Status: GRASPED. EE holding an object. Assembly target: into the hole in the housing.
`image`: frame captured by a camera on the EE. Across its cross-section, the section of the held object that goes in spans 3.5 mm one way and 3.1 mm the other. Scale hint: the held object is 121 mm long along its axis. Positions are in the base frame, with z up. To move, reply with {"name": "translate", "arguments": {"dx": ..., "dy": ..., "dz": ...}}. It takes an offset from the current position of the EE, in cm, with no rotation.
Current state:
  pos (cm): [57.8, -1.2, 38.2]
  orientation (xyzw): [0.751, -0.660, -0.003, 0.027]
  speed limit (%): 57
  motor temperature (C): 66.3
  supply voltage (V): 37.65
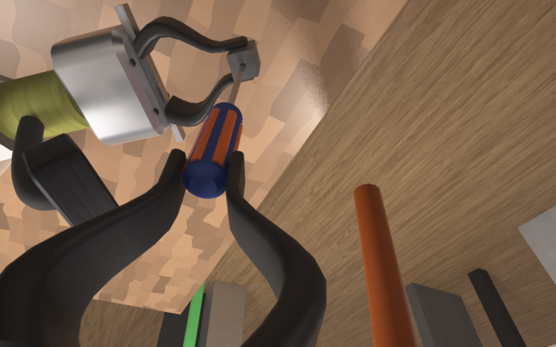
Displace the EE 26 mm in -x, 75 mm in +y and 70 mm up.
{"name": "translate", "arguments": {"dx": -2.6, "dy": 7.5, "dz": 7.0}}
